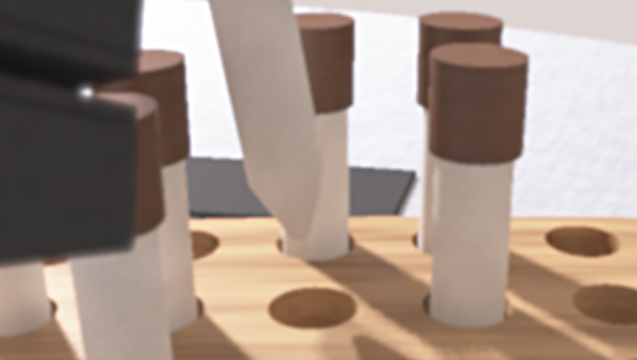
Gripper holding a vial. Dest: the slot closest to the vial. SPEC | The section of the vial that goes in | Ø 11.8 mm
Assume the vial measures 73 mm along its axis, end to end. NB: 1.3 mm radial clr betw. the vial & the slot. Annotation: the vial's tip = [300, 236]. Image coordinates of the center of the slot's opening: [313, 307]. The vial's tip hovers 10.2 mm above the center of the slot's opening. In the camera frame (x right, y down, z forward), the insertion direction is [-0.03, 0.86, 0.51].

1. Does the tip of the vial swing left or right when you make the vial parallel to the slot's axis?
Left
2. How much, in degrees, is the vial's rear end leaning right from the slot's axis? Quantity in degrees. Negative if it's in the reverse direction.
-10
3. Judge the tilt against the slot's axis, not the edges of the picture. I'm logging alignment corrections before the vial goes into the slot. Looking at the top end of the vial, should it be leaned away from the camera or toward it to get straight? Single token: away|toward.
away
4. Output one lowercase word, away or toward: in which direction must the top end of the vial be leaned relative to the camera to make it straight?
away
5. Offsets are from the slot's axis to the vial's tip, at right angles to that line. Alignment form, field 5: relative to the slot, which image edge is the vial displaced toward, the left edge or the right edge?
Left edge
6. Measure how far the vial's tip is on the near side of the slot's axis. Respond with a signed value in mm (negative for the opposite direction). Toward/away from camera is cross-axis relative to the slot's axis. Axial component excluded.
-5
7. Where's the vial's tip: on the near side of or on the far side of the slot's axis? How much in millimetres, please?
Far side, 5 mm
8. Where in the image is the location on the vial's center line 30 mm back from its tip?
[261, 55]
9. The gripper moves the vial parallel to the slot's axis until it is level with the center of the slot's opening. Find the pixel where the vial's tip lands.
[302, 294]
